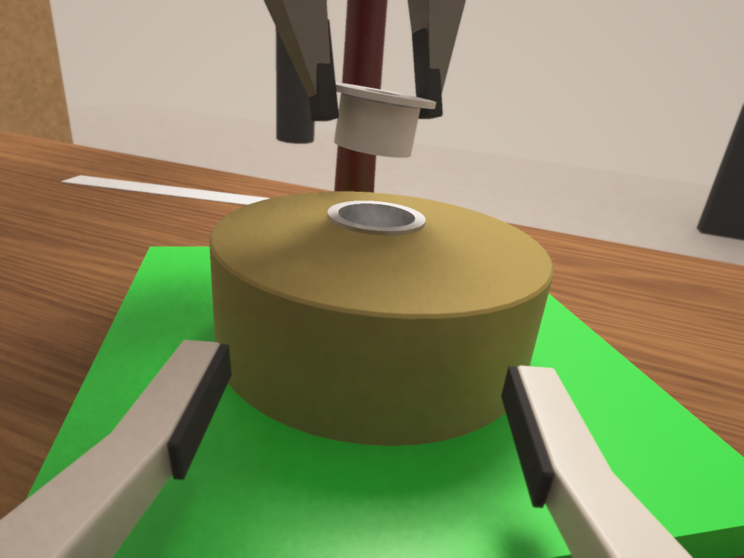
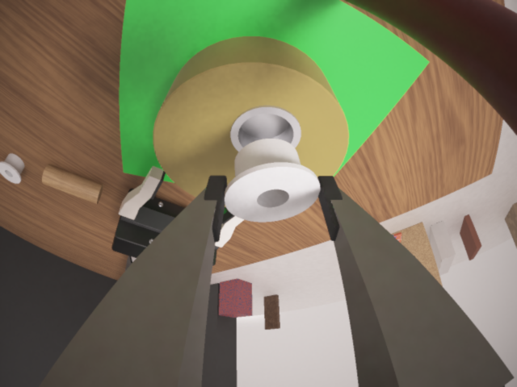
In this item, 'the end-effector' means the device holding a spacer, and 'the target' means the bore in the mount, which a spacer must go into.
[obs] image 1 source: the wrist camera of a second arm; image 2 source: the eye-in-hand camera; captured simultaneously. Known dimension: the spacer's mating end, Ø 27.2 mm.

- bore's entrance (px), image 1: (376, 214)
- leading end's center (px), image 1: (372, 148)
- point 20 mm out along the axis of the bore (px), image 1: (381, 158)
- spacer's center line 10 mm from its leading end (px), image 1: (377, 118)
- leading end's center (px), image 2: (266, 162)
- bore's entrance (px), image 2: (265, 136)
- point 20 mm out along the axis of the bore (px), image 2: (268, 165)
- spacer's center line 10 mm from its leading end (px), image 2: (269, 180)
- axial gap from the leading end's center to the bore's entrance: 22.7 mm
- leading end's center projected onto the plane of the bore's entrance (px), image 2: (264, 128)
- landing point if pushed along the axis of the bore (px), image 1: (367, 210)
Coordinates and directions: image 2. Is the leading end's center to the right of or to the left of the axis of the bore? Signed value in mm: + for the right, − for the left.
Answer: -0.6
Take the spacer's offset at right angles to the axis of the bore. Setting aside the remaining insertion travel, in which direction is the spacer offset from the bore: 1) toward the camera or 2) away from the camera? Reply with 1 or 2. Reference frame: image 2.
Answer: 1
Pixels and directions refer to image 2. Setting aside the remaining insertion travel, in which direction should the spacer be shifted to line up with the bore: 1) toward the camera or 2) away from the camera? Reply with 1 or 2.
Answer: 2
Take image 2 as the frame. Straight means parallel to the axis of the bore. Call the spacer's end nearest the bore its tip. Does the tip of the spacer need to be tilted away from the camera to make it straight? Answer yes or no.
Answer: yes
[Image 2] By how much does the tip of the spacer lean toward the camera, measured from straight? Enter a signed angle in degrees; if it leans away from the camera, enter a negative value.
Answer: 2.0°
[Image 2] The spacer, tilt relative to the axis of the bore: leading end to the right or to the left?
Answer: left
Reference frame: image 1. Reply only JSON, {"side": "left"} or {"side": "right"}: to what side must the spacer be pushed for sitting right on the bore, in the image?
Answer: {"side": "right"}
